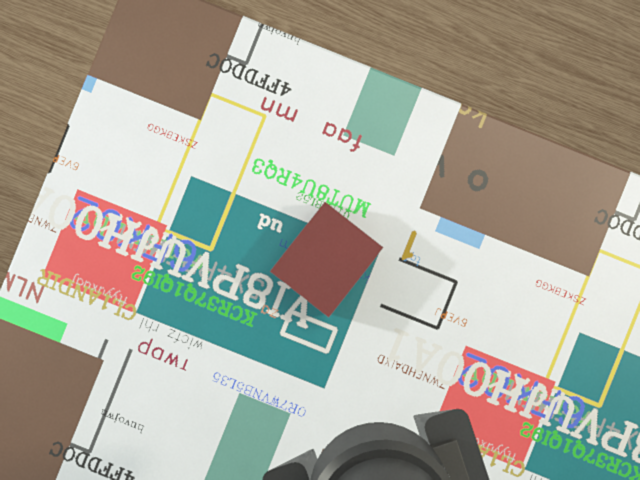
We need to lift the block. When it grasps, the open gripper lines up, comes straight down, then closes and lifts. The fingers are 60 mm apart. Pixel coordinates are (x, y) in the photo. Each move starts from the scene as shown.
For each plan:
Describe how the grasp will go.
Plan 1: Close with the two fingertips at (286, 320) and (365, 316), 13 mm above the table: It slips out as the fingers close.
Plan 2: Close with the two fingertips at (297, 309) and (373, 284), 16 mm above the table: It slips out as the fingers close.
